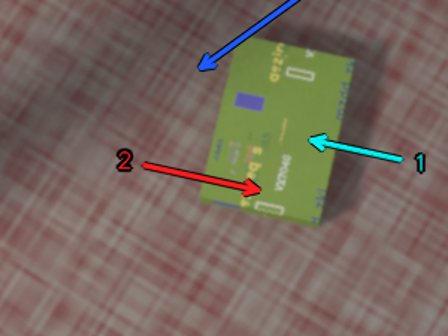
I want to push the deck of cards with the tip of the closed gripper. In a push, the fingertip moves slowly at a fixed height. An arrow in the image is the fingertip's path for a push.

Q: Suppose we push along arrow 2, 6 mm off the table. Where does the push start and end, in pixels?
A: From (144, 165) to (257, 190)

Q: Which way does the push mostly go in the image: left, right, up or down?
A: right

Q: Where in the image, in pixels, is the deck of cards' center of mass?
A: (278, 130)

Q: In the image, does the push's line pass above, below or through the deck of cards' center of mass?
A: Below it

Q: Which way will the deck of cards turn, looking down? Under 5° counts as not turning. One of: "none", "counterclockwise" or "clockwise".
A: counterclockwise
